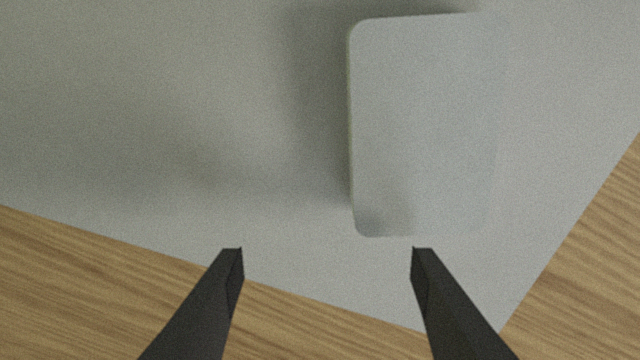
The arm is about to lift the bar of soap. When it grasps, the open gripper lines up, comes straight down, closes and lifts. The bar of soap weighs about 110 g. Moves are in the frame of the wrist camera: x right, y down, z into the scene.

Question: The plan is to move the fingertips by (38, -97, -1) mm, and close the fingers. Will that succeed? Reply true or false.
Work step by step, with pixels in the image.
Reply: Open fingertips: (334, 27) and (503, 26)
Their height above the table: 5 mm
Way in: clear.
The fingers overlap it by 21 mm from their tips.
Width at the pads: 57 mm
Once gripped, the pads press on it head-on.
Weight: about 110 g
Center of mass: (417, 129), 42 mm horizontally from the middle of where it's gripped
The pads can hold that.
Answer: true
